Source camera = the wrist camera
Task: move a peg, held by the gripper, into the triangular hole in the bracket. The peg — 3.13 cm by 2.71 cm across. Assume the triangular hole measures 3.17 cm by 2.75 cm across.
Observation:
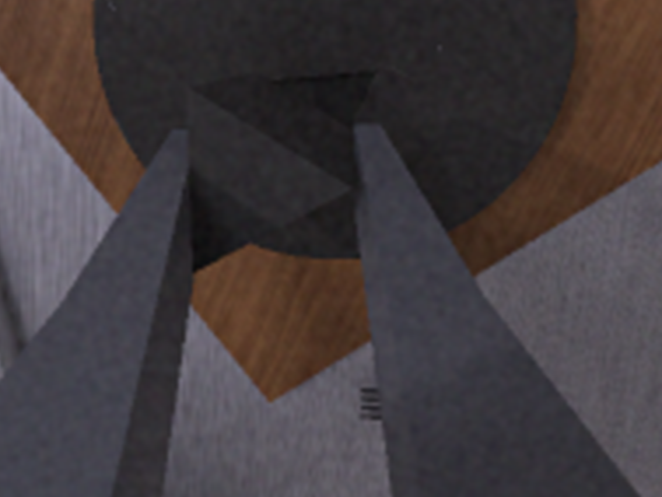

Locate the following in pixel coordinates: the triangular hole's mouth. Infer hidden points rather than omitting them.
(308, 117)
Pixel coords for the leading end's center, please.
(299, 148)
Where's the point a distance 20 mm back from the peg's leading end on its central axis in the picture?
(277, 162)
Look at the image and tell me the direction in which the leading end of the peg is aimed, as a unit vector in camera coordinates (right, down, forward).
[0.21, -0.10, 0.97]
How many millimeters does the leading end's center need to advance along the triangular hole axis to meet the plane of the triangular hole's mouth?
Unclear at this size: probably 5 to 29 mm. A closer look would settle it.
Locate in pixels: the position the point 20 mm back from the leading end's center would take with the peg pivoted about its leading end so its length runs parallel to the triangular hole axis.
(292, 181)
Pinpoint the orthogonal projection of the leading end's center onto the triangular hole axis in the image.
(304, 139)
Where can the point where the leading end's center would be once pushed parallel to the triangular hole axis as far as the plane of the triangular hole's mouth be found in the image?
(303, 125)
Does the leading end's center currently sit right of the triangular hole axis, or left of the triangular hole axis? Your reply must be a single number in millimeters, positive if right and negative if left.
-1
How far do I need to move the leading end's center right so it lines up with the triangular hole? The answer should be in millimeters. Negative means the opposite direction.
1
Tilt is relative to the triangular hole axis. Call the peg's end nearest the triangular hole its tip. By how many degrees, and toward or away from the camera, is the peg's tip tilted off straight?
9 degrees, away from the camera.
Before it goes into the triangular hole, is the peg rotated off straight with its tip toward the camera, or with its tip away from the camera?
It's rotated with its tip away from the camera.
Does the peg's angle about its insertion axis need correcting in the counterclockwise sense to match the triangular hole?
Yes.
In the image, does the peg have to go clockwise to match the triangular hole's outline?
No.
